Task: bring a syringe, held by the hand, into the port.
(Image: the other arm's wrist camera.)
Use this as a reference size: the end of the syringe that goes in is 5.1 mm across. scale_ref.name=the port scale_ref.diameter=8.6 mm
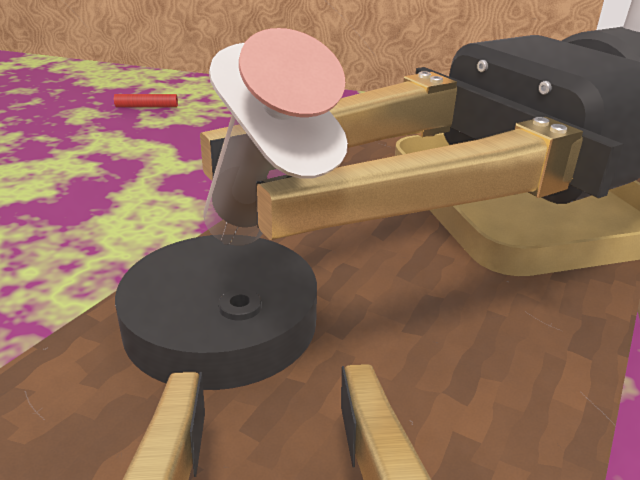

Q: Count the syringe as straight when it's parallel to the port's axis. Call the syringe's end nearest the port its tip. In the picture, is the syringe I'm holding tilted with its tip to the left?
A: Yes
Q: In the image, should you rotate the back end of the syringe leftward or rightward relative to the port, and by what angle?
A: Leftward, 12°
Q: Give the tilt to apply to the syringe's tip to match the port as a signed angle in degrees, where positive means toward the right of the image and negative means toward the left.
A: +12°
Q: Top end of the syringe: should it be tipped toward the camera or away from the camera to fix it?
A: away
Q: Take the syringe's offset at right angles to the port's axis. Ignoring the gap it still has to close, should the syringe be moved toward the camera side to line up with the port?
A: Yes
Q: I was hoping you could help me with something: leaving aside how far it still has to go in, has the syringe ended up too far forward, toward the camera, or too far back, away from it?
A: back
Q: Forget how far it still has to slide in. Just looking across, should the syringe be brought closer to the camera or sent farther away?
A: closer
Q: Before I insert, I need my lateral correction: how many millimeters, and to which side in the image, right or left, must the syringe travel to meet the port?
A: 4.1 mm, right
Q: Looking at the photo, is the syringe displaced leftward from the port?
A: Yes
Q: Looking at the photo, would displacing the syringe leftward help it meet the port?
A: No
